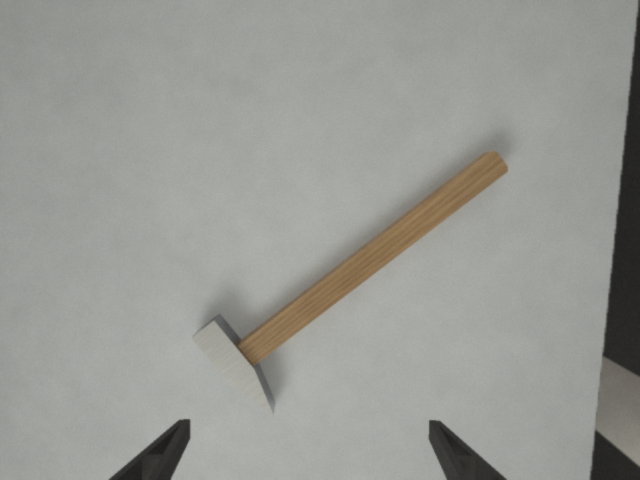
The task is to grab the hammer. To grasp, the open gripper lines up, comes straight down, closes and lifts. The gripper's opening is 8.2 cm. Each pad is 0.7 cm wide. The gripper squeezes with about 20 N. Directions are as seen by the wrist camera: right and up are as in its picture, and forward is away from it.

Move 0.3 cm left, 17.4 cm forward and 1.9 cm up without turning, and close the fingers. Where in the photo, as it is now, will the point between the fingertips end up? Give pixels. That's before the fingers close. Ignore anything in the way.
(310, 305)

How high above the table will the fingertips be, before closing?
1.0 cm

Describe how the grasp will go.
It swings in the fingers, since they grip too far from its center of mass.
